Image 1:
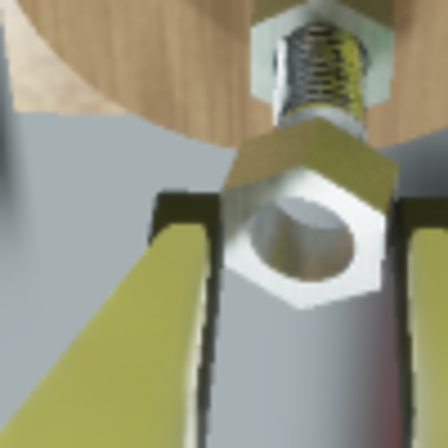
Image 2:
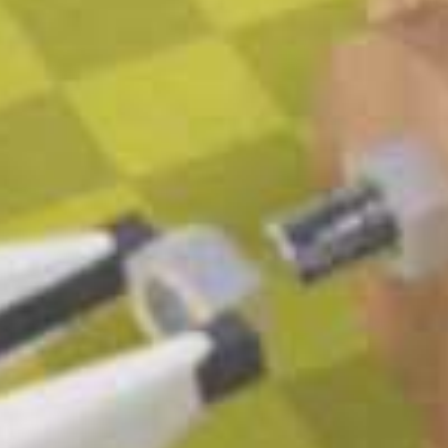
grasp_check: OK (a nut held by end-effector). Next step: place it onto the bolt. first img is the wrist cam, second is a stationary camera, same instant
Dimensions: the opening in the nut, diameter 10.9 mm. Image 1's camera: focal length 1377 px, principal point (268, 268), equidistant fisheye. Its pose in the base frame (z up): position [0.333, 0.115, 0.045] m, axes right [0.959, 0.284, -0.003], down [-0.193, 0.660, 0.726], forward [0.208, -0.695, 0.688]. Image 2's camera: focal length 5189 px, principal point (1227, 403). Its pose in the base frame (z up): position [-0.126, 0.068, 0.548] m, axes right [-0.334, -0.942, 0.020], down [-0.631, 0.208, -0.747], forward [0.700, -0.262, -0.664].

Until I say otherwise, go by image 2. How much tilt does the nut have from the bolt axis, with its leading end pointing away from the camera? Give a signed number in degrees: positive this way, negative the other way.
8

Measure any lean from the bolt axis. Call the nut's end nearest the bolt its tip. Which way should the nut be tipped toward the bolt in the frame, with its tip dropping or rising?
dropping

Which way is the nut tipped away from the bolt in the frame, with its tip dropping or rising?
rising
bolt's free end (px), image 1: (320, 141)
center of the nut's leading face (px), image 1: (319, 186)
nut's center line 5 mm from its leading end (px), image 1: (308, 217)
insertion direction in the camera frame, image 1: [0.04, -0.69, 0.73]
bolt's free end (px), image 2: (277, 260)
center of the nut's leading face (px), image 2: (225, 281)
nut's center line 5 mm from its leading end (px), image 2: (194, 302)
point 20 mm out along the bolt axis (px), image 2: (133, 324)
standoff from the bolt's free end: 0.72 cm
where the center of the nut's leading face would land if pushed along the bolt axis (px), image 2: (277, 259)
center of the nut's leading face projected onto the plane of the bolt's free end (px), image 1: (320, 142)

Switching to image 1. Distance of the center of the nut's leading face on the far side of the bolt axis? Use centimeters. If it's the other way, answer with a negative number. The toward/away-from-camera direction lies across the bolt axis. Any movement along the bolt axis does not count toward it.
0.02
